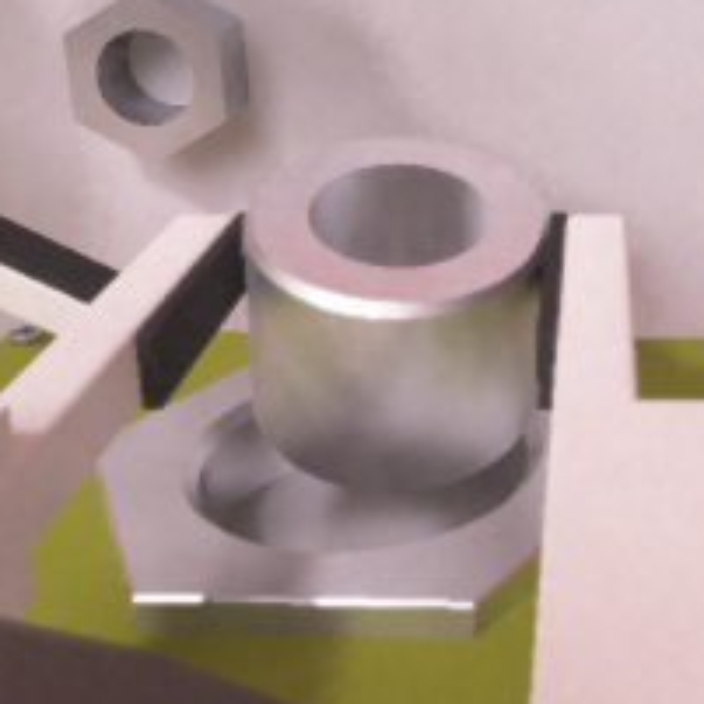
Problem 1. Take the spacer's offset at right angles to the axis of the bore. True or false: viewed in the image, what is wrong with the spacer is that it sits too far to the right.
True
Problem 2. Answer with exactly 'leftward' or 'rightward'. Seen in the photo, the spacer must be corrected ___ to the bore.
leftward
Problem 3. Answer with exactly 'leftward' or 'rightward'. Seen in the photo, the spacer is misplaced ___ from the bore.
rightward
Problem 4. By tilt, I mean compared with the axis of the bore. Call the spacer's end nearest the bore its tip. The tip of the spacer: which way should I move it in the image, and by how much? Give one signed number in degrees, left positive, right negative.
-3°
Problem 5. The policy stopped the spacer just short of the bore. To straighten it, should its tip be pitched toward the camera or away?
Its tip should be pitched toward the camera.
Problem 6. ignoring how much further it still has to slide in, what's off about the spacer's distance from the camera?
it's too far
